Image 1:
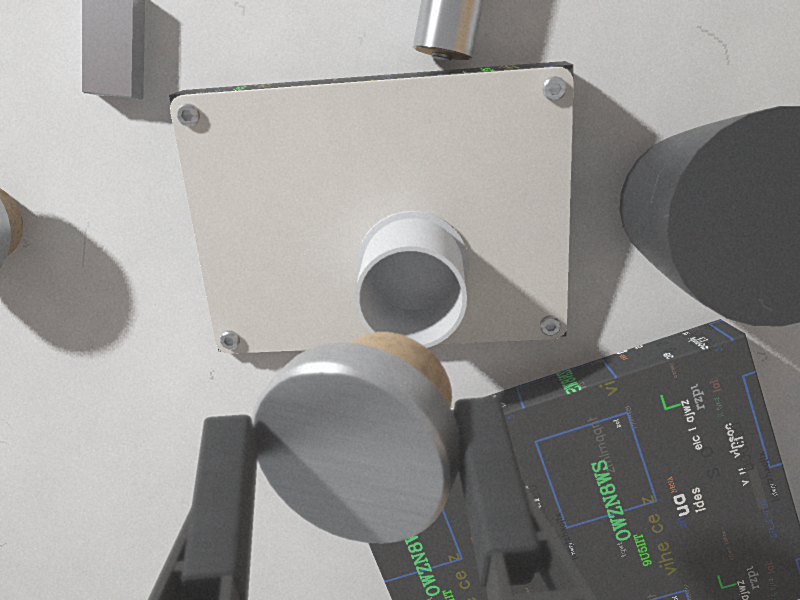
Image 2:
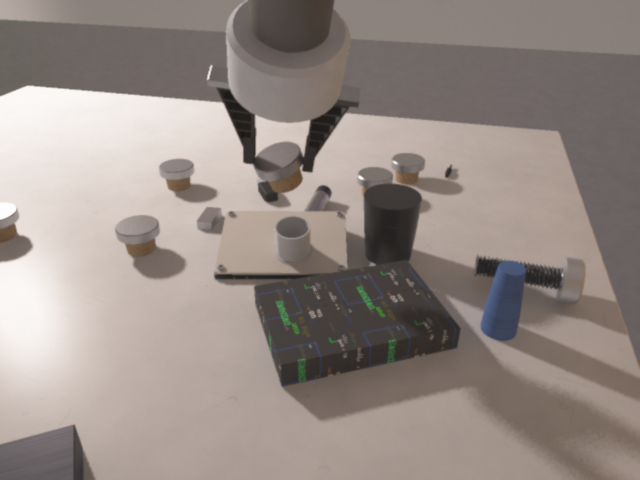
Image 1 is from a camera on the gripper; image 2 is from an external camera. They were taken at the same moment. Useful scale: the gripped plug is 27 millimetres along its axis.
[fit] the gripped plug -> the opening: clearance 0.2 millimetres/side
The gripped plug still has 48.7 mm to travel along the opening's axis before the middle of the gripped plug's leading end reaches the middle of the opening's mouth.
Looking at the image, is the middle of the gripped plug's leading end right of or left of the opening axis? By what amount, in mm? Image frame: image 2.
2.7 mm left
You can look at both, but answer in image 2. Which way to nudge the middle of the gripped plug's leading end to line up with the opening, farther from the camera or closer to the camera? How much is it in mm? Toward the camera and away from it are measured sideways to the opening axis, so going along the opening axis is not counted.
0.2 mm closer
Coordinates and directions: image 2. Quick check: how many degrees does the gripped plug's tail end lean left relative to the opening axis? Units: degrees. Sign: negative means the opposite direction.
+17
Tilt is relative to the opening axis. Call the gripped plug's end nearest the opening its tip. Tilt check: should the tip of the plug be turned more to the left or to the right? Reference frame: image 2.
left
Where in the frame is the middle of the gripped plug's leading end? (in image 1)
(392, 387)
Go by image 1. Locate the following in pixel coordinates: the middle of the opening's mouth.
(410, 299)
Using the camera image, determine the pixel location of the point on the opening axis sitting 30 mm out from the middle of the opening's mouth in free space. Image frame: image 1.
(407, 347)
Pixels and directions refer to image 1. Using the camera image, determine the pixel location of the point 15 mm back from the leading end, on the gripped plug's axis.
(367, 425)
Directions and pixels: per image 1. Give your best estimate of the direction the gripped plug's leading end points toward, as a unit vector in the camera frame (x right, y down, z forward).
[0.34, -0.41, 0.85]
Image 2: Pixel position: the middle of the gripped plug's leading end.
(287, 182)
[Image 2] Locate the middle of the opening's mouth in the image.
(292, 227)
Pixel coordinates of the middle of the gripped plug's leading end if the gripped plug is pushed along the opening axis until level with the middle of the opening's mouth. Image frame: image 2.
(289, 227)
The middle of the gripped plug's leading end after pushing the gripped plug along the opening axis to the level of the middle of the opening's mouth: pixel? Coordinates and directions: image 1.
(401, 300)
